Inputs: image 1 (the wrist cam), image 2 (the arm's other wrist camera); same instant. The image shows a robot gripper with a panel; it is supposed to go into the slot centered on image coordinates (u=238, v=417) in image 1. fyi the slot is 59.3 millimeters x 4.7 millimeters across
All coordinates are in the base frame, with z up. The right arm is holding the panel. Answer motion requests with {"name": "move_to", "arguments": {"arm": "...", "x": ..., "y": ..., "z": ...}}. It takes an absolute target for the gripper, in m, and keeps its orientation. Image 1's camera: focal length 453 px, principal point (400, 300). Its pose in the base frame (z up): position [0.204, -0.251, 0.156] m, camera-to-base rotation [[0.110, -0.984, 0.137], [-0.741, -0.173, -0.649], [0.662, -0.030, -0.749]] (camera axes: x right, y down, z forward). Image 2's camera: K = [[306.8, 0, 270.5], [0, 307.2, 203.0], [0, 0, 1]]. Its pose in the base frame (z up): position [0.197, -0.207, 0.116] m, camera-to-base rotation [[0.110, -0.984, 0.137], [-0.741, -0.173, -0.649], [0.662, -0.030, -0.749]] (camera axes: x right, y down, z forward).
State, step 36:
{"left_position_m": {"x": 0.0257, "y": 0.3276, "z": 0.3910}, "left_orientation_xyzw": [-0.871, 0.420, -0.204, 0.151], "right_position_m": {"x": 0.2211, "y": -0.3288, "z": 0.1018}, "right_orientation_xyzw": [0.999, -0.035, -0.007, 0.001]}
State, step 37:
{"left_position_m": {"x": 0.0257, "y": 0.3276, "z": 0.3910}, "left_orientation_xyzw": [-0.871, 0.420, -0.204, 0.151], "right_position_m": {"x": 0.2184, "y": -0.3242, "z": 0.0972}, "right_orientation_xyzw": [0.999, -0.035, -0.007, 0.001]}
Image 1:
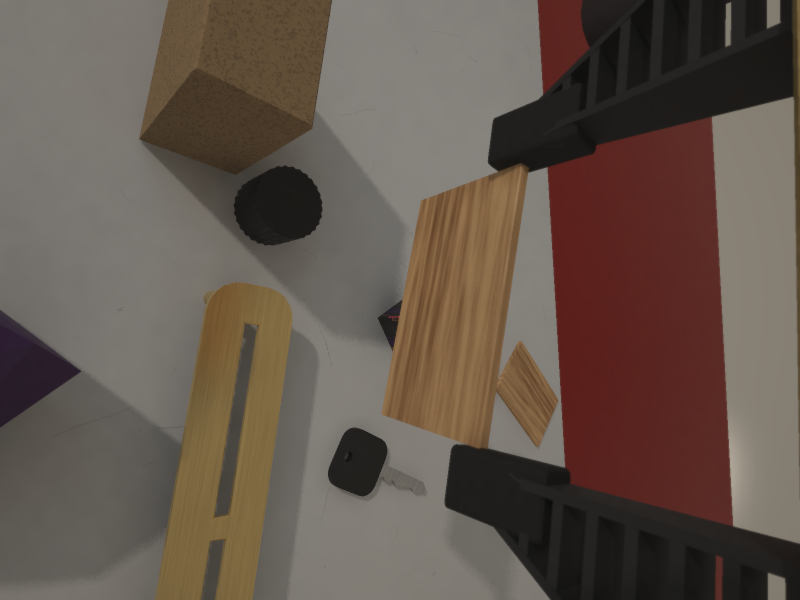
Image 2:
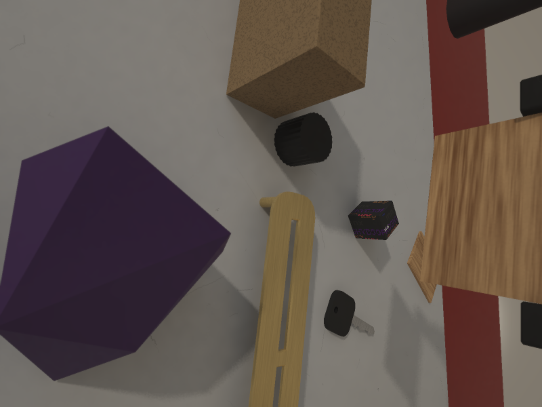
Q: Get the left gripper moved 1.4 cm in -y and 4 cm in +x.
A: {"name": "move_to", "arguments": {"arm": "left", "x": 0.0657, "y": 0.3136, "z": 0.3910}}

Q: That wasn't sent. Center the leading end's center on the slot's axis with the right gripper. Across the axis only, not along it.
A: {"name": "move_to", "arguments": {"arm": "right", "x": 0.1806, "y": -0.3075, "z": 0.0972}}
